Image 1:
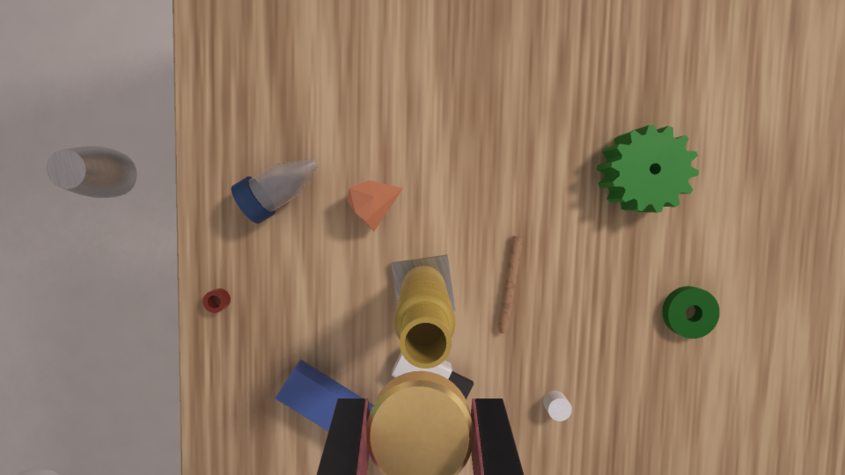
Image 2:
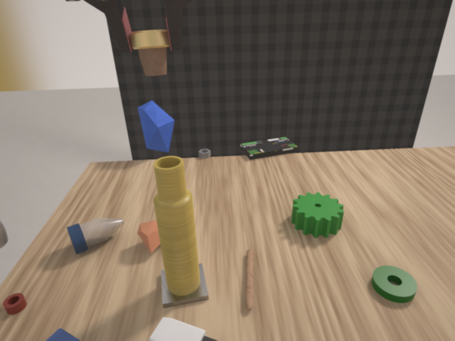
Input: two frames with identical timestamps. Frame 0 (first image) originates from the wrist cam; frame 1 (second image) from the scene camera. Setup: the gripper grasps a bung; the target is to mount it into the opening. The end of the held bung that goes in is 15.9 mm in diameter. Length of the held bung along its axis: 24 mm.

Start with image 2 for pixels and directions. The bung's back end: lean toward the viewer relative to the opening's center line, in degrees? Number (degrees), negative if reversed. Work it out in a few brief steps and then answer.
If it were straight, the bung would be seen about 79° from end-on
It's seen about 86° from end-on
Its back end leans 86 - 79 = 7° away from the viewer, so its tip points toward the viewer
Answer: -7
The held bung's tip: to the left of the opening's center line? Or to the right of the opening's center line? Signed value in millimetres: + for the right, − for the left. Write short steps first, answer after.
Tip at (156, 74), opening at (168, 162)
Gap along the axis ≈ 57.0 mm
Pushed straight in, it lands at (166, 159)
Its miss has a component of 1.2 px to the left
Scale that way ≈ 1.5 px/mm
Offset = 1.2 / 1.5 = 0.8 mm
Answer: -0.8
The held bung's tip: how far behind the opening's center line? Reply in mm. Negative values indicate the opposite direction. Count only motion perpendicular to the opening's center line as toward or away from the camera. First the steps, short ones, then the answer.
Image 2: tip at (156, 74), opening at (168, 162)
Image 1: tip at (422, 397), opening at (425, 343)
Let g be the gap along the axis, d the offset away from image 2's camera, and s the offset to the right in image 2
s ≈ -0.8 mm
In image 2 it looks 53.1 mm out along the axis: 0.9 g + 0.44 d = 53.1
In image 1 it looks 13.6 mm out along the axis: 0.31 g - 0.95 d - 0.1 s = 13.6
Solving: g = 56.9 mm, d = 4.3 mm
Answer: 4.3
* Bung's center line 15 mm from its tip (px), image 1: (420, 419)
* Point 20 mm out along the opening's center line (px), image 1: (426, 361)
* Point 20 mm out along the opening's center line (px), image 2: (164, 134)
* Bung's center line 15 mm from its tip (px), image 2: (152, 48)
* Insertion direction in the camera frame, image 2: [0.03, 0.88, 0.47]
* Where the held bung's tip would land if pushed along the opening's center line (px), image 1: (421, 332)
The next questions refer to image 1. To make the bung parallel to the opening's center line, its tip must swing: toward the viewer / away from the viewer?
Toward
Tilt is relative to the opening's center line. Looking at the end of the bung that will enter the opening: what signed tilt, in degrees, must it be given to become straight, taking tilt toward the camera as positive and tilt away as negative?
6°
